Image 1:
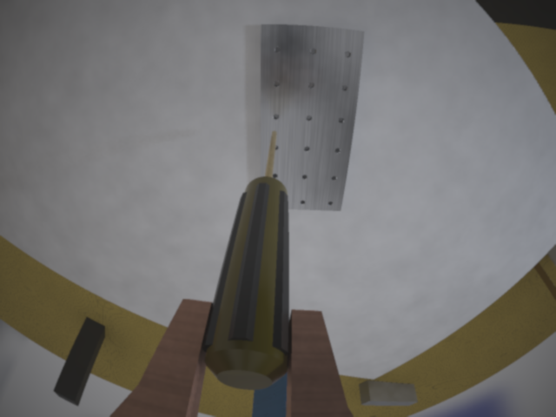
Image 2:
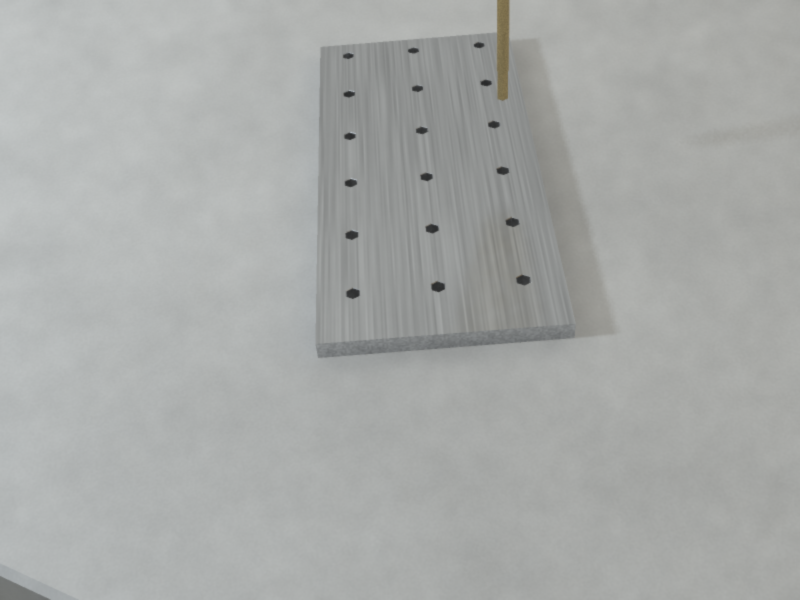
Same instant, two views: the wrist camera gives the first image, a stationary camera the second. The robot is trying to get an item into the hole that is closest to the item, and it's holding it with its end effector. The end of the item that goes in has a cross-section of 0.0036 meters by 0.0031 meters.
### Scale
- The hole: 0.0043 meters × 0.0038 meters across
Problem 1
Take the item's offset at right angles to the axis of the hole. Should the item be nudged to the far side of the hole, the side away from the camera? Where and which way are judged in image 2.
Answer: No
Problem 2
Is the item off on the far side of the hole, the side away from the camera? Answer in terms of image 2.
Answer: Yes
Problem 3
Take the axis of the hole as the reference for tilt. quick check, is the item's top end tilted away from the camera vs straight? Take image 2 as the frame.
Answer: no
